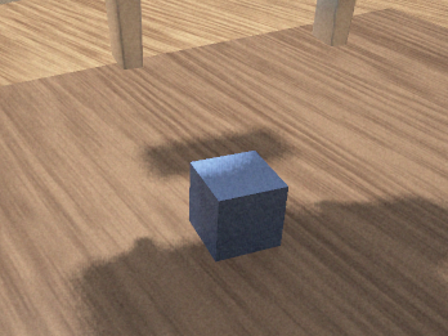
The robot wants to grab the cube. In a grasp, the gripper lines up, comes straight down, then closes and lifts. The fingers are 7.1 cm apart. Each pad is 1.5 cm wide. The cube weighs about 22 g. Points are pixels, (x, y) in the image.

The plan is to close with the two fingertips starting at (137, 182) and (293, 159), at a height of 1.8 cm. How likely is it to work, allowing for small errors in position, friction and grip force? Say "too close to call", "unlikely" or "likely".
too close to call
